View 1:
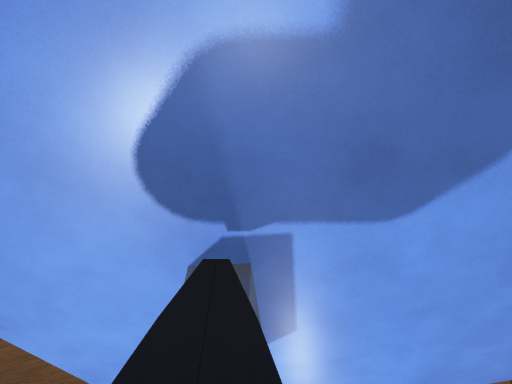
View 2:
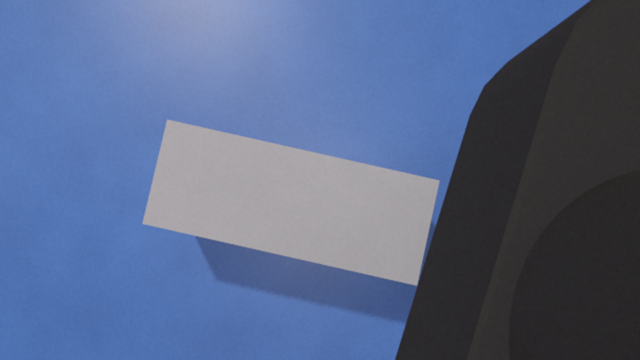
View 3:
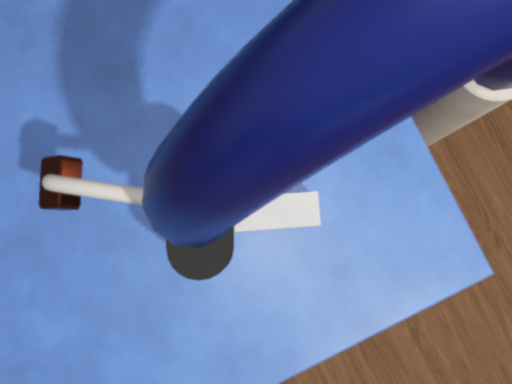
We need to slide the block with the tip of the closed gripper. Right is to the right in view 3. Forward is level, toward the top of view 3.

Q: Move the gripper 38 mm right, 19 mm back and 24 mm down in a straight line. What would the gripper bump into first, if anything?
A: The block
